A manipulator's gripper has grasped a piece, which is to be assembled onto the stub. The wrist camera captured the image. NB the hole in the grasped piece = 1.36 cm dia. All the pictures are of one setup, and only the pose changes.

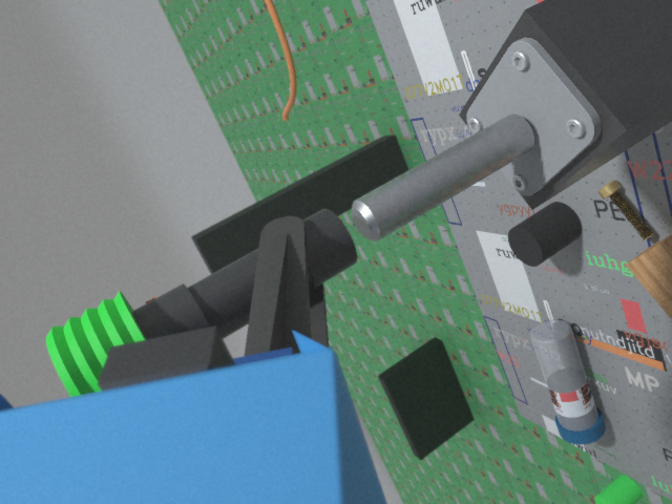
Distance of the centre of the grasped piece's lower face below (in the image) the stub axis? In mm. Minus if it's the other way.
0.0
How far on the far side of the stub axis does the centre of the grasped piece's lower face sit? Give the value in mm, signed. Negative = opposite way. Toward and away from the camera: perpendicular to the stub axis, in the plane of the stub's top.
0.0
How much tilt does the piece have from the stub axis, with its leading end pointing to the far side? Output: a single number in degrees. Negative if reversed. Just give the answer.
0
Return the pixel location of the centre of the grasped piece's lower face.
(339, 236)

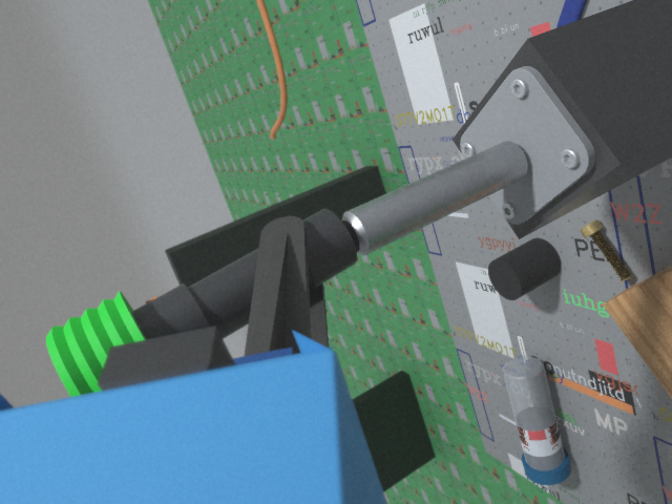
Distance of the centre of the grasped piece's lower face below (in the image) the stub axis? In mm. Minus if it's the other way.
-1.2
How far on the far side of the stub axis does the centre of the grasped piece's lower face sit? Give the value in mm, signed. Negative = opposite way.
+1.8
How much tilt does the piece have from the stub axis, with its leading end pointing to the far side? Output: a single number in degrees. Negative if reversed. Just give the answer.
-3
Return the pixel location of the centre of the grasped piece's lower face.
(339, 236)

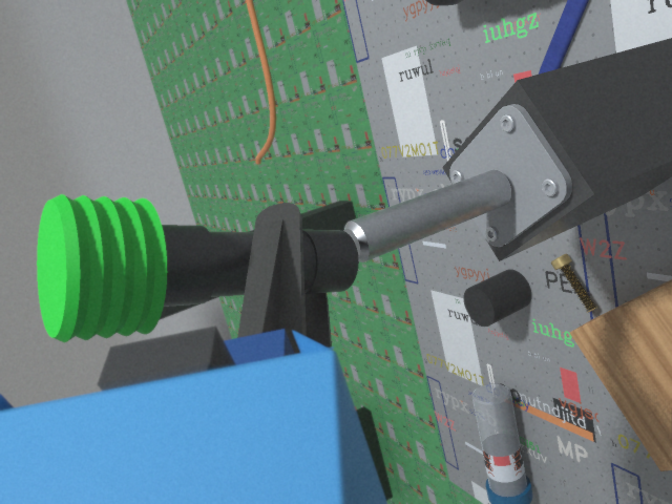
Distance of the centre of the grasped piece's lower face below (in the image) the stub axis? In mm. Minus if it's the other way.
+3.3
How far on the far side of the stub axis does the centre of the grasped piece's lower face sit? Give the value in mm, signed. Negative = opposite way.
-5.3
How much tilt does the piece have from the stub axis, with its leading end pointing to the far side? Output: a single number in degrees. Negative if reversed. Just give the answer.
+14
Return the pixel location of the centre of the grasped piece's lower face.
(339, 260)

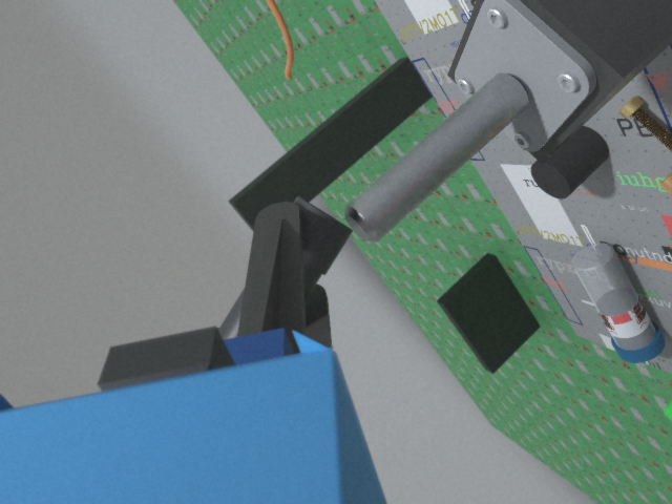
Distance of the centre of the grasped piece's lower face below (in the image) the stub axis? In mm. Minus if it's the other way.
-8.2
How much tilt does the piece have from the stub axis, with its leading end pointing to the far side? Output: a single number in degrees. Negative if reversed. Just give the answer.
-12
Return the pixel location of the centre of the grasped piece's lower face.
(325, 213)

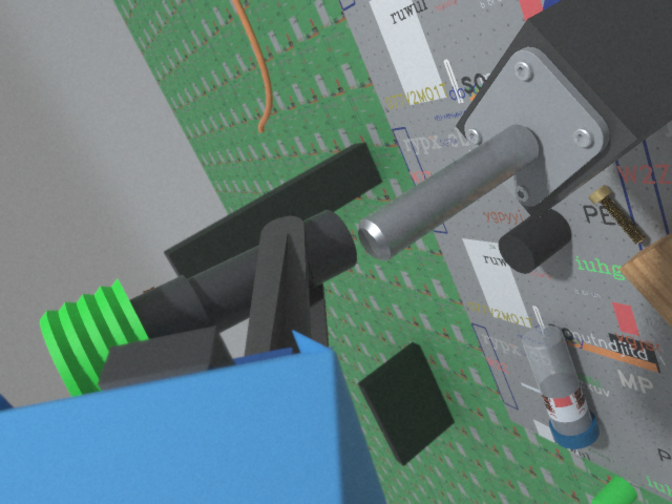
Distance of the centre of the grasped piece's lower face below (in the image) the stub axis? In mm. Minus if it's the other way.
-5.2
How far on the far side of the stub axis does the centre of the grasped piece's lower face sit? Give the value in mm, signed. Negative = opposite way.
+6.0
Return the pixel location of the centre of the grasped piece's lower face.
(339, 238)

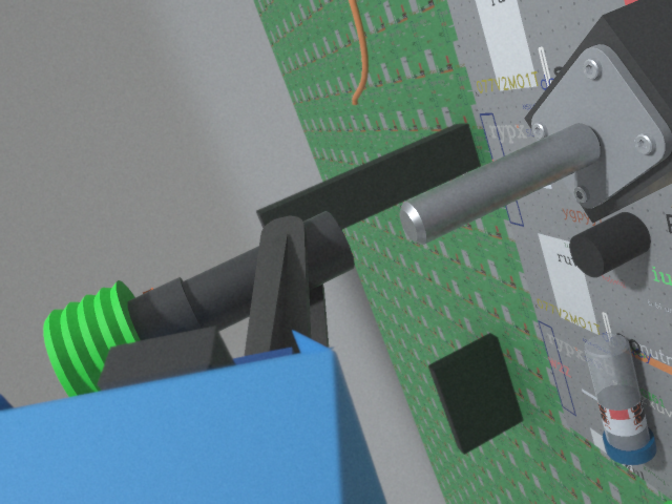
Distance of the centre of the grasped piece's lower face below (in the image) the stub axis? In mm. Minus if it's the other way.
-4.2
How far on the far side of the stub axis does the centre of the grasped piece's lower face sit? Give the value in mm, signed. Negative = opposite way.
+0.9
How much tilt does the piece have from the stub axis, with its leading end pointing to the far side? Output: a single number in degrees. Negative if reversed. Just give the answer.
-1
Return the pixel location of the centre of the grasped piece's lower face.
(339, 239)

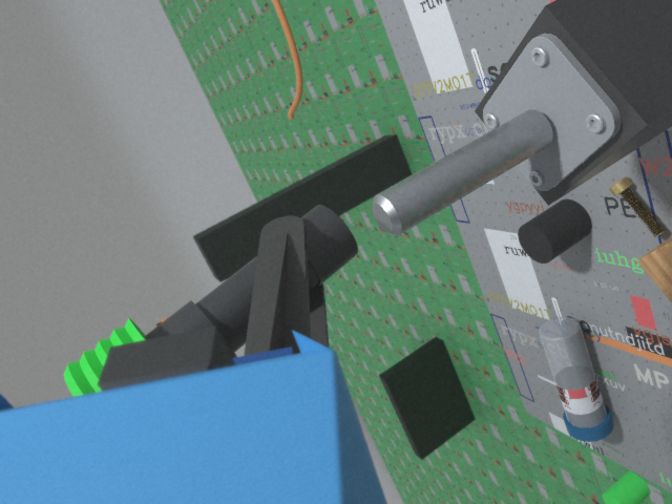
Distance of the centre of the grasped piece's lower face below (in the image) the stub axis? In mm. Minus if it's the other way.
-3.3
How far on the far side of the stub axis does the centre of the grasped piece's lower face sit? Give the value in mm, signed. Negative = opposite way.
+0.9
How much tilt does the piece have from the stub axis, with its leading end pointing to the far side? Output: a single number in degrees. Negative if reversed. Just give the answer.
+1
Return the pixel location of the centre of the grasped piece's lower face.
(337, 230)

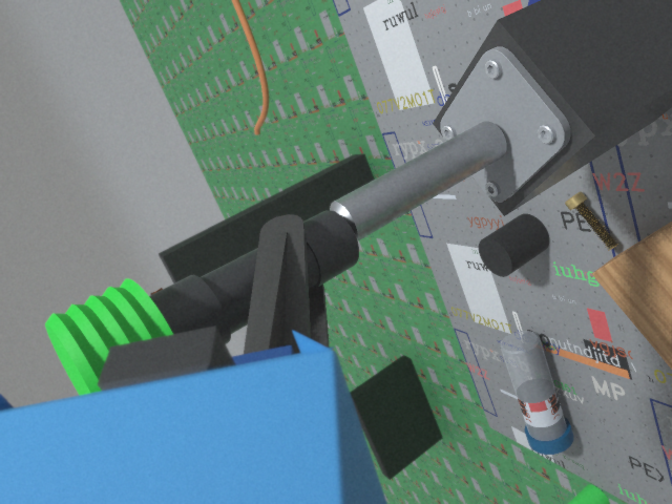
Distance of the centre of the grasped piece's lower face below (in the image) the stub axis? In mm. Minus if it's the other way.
+3.1
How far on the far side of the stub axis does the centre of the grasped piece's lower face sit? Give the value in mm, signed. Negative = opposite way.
+0.7
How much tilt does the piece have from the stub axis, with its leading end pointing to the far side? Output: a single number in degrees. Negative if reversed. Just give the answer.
+10
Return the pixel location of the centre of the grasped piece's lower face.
(338, 238)
